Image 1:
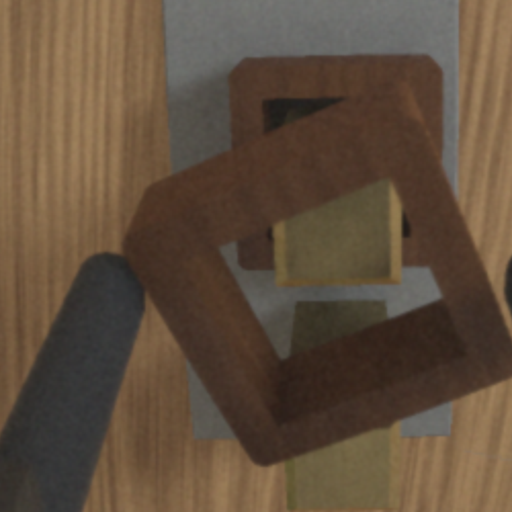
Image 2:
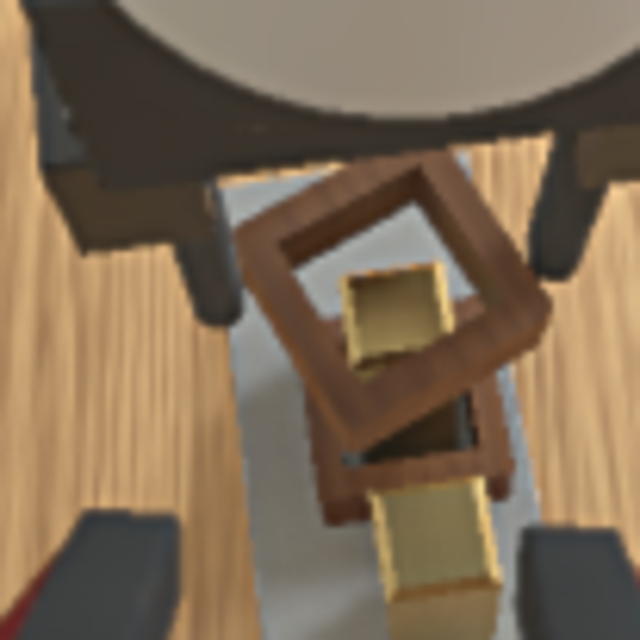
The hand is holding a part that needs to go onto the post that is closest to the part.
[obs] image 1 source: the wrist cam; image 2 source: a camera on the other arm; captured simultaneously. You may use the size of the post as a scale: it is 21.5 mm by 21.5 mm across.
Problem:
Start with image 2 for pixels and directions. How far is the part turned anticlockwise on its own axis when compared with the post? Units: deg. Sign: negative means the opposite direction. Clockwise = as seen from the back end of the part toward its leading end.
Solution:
23
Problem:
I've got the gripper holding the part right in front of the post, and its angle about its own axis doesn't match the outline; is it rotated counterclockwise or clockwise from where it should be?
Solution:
It's rotated 23° counterclockwise from where it should be.
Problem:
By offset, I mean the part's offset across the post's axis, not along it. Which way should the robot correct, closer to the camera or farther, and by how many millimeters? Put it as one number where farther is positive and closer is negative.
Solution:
+2.1 mm
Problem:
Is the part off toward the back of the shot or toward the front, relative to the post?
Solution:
Toward the front
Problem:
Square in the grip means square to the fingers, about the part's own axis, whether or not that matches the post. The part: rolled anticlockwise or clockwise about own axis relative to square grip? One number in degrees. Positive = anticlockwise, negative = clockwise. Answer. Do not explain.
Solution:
23
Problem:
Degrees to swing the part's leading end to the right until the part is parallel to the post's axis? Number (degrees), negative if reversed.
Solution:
2
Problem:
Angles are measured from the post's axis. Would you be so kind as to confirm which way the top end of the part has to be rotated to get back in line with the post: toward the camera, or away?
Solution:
Away
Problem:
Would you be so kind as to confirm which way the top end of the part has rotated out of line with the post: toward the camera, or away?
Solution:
Toward
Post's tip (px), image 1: (337, 229)
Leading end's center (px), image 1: (327, 253)
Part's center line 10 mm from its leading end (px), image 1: (328, 283)
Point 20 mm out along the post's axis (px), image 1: (337, 270)
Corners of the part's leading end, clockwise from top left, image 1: (138, 188), (403, 74), (502, 311), (262, 402)
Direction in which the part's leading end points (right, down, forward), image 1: [-0.02, -0.38, 0.92]
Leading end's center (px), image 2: (389, 304)
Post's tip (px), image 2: (397, 310)
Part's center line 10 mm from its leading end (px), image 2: (390, 286)
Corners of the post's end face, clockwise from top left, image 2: (348, 278), (433, 265), (448, 343), (360, 356)
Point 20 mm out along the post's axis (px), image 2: (394, 260)
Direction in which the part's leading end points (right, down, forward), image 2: [-0.02, 0.30, 0.95]
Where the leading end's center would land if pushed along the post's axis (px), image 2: (390, 320)
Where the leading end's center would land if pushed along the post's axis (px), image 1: (327, 240)
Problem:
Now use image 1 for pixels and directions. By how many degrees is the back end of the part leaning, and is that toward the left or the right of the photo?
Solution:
2°, toward the right.
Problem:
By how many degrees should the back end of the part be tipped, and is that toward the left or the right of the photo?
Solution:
2°, toward the left.
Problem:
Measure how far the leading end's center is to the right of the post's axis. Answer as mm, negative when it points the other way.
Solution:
-1.6
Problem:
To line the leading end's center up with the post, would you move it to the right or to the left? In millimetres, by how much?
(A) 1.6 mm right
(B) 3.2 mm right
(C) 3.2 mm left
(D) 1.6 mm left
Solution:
A
